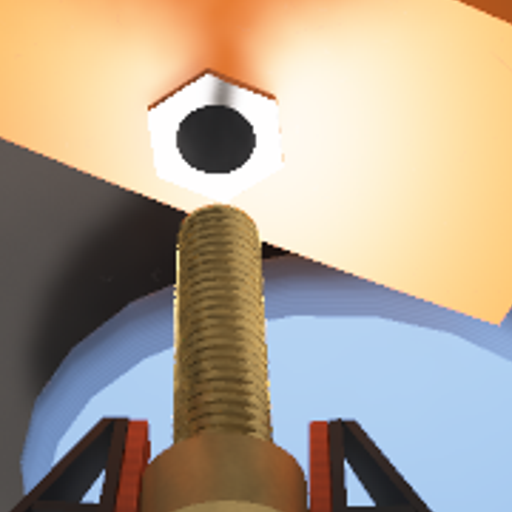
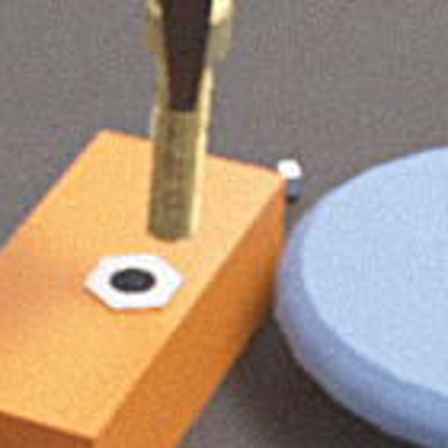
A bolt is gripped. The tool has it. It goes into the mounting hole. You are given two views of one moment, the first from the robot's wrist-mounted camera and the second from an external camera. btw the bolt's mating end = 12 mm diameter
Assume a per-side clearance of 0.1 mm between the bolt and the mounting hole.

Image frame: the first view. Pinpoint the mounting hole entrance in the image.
x=215, y=140
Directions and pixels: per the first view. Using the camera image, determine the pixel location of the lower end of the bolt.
x=218, y=234
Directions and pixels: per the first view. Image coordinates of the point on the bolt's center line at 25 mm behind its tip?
x=220, y=350
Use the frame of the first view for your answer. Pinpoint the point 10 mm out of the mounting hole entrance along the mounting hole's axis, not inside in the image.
x=213, y=174
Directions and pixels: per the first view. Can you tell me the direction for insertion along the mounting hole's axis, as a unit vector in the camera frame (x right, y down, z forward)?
[-0.02, -0.36, 0.93]
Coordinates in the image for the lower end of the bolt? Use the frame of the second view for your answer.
x=169, y=231
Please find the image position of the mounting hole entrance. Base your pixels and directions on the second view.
x=133, y=280
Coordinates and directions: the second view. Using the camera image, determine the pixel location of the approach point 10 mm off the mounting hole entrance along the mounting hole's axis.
x=133, y=245
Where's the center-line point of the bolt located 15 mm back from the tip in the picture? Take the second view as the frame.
x=174, y=176
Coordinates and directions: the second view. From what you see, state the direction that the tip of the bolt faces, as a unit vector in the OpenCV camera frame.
[-0.01, 0.80, 0.59]
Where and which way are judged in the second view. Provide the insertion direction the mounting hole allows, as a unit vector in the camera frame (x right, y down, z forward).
[0.05, 0.78, 0.62]
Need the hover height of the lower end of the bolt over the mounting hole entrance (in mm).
14
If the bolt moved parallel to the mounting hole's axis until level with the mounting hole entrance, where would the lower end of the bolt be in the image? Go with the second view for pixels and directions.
x=168, y=279
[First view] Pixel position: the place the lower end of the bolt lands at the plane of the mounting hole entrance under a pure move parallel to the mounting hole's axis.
x=221, y=186
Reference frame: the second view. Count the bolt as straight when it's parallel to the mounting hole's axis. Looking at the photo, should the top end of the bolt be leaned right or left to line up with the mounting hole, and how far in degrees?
Left, 3.0°
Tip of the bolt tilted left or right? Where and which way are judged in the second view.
Left
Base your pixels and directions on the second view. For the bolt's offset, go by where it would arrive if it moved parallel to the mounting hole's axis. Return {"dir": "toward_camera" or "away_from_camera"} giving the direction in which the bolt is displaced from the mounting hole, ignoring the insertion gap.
{"dir": "away_from_camera"}
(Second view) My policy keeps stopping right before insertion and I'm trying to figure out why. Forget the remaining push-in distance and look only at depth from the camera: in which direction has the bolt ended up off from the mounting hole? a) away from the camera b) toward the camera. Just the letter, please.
a
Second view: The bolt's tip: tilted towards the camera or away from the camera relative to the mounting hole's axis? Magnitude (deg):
2.5° towards
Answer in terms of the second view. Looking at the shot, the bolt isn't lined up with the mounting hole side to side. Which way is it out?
Right
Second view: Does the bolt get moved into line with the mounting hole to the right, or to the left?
left
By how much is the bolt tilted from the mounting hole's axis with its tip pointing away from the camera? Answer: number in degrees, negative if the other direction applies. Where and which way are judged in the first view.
-2.9
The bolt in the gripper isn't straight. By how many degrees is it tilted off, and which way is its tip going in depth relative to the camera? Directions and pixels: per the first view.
2.9°, tip toward the camera
